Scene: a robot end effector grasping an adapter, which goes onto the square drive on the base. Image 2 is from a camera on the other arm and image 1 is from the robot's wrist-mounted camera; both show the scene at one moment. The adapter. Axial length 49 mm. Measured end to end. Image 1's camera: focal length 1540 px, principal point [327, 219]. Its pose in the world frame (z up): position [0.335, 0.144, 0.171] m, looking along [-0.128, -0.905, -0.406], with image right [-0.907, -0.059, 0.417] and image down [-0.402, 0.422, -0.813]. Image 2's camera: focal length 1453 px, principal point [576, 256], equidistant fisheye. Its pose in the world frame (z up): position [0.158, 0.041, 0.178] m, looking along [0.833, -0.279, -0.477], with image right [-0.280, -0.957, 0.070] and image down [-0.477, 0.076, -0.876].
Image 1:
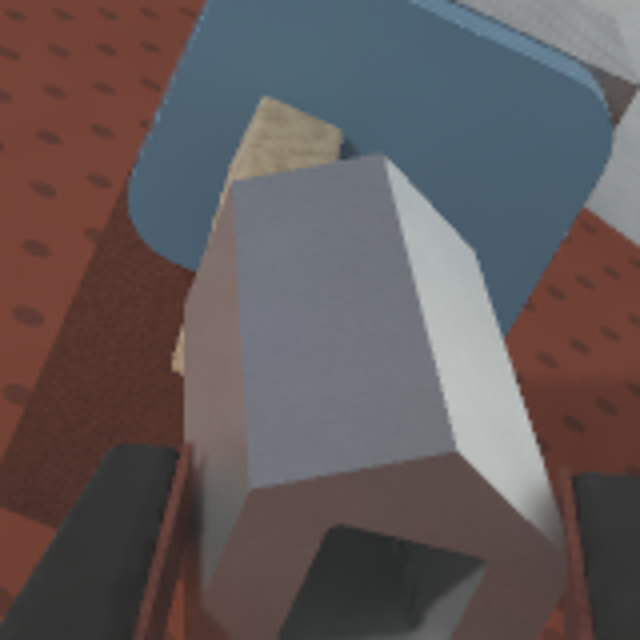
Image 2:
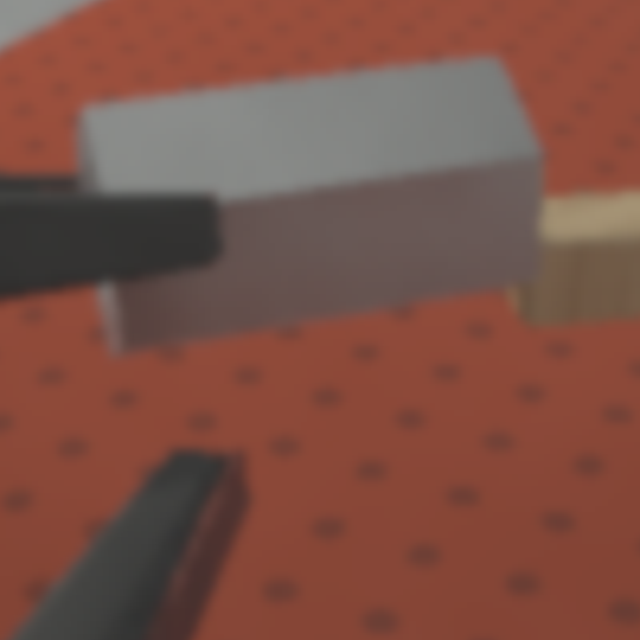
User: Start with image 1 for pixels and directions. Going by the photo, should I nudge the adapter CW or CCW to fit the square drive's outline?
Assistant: Nudge it 4° CW.
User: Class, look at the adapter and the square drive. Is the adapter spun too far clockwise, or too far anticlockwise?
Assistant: anticlockwise
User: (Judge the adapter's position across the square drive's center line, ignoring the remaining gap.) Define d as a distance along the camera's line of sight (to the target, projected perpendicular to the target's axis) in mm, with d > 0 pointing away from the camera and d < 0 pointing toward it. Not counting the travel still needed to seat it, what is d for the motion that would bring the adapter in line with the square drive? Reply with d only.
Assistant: 13.2
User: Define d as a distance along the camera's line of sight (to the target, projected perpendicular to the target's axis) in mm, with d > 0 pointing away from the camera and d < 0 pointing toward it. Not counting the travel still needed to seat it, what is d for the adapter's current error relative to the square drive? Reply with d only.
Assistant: -13.2
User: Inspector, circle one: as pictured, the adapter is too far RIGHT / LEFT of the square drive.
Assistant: Right
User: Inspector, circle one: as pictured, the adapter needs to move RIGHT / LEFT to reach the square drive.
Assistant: Left
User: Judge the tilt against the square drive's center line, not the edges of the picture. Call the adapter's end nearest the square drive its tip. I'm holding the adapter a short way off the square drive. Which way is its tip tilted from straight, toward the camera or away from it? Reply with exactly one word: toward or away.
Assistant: toward
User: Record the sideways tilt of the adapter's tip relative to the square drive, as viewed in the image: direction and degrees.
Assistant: Left, 9°
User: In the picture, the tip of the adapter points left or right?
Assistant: left
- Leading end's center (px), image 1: [328, 276]
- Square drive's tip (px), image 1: [240, 355]
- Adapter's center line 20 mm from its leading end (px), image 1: [346, 387]
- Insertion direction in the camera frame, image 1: [0.06, -0.42, 0.90]
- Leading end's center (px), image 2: [498, 176]
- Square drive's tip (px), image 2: [509, 264]
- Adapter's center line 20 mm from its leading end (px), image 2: [340, 200]
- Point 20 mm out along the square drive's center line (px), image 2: [356, 277]
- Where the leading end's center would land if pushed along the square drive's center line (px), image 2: [523, 175]
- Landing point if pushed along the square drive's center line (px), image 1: [330, 262]
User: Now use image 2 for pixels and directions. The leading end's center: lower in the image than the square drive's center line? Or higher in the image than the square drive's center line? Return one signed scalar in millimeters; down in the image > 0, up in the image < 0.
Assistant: -11.1
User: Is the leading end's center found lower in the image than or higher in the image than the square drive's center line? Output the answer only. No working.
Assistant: Higher
